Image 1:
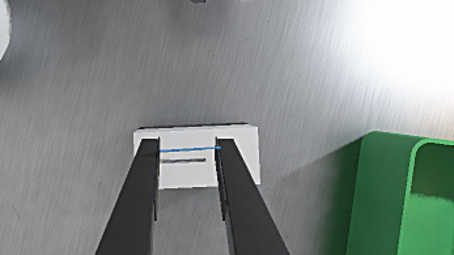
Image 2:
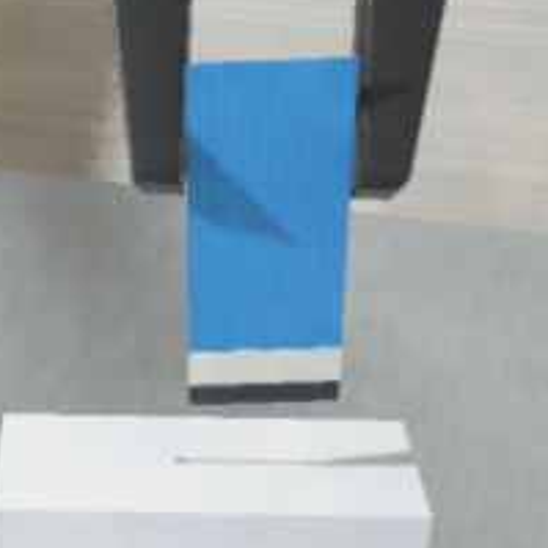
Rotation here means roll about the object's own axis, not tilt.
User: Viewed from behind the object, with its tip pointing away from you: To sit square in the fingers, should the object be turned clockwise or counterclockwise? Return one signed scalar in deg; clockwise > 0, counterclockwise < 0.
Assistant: 3.4
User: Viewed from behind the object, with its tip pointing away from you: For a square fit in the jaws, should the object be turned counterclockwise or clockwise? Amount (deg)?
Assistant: 3.4° clockwise
